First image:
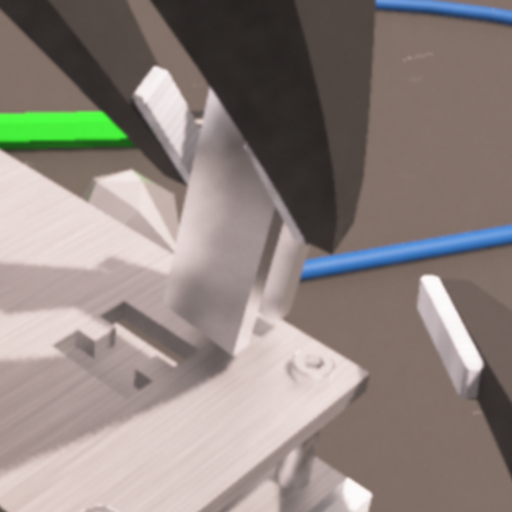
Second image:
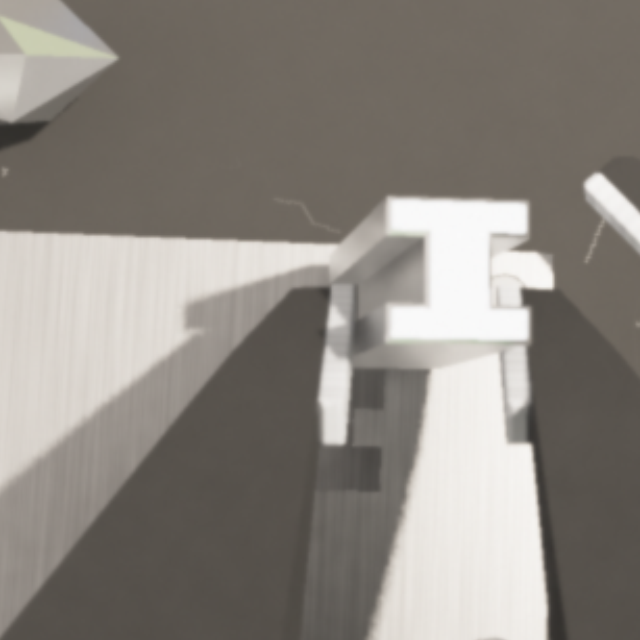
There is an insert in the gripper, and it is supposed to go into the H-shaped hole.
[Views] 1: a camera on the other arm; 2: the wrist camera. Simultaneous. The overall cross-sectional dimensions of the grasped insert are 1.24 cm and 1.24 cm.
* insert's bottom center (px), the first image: [225, 310]
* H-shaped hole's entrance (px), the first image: [125, 347]
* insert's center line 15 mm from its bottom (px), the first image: [247, 228]
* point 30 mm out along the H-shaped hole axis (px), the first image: [137, 159]
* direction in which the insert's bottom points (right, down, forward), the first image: [-0.12, 0.76, 0.64]
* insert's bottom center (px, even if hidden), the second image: [384, 312]
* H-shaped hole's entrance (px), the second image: [319, 425]
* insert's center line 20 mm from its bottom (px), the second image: [414, 295]
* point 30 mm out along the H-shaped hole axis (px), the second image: [313, 417]
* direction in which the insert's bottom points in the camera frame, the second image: [-0.16, 0.16, 0.97]
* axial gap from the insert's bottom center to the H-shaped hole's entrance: 3.5 mm
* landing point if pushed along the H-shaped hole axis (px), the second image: [383, 315]
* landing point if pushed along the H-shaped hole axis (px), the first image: [223, 330]

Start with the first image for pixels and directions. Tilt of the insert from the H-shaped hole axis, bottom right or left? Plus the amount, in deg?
6° left

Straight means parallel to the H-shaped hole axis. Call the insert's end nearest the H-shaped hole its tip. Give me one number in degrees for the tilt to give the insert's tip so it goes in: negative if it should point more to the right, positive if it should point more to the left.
-6°

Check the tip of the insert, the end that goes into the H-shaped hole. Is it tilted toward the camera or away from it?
Away from it

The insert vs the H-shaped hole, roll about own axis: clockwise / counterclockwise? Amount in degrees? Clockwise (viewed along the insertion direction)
2° counterclockwise

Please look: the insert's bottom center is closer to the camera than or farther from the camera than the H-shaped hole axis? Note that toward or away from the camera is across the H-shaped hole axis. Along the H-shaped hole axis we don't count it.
farther

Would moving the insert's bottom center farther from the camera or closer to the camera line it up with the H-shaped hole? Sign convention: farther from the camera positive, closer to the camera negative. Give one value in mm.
-5.7
